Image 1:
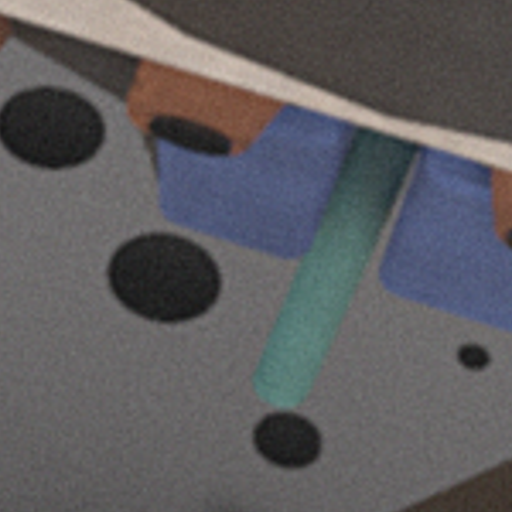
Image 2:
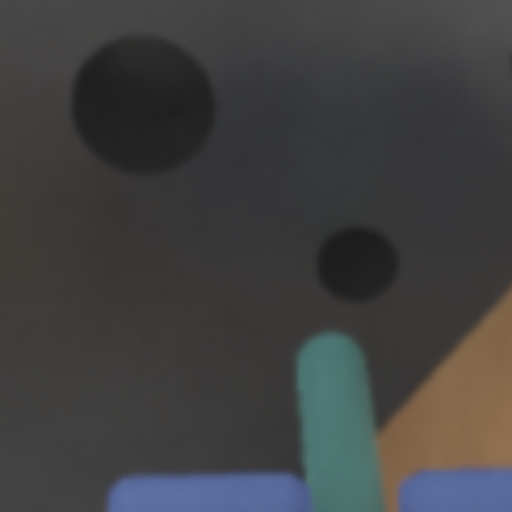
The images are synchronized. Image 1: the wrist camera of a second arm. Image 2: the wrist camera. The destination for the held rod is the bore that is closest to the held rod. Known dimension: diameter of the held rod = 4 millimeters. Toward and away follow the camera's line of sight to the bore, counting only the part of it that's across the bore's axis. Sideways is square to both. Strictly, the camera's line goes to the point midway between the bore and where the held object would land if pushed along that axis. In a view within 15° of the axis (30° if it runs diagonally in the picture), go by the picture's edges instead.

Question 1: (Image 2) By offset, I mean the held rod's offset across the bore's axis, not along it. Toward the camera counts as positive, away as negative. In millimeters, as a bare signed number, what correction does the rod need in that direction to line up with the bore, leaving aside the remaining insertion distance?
2

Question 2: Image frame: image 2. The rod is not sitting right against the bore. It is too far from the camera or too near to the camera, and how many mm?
Too far from the camera, by 2 mm.

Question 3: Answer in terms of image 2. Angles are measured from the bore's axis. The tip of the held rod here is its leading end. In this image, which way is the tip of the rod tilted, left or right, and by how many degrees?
Left, 3 degrees

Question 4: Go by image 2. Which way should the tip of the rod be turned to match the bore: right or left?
Right

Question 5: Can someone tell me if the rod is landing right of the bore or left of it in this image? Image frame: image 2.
It's landing left of it.
